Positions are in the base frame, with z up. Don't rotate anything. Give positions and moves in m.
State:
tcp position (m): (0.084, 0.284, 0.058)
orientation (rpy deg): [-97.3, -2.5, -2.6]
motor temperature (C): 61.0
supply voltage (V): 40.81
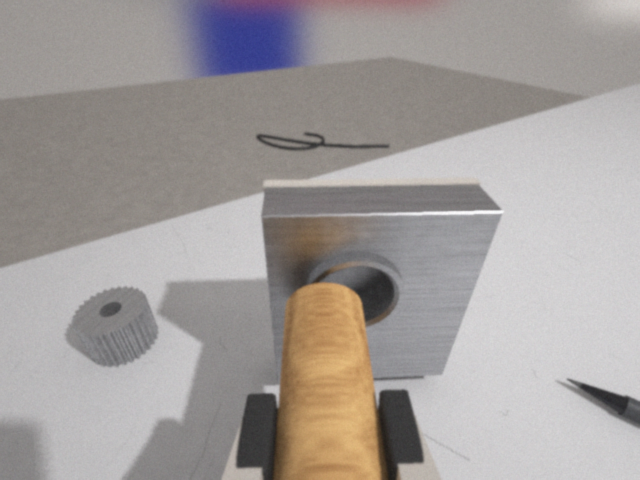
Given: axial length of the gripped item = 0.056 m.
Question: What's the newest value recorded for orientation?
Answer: [-97.3, -2.5, -2.6]

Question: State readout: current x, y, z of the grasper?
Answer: (0.084, 0.284, 0.058)
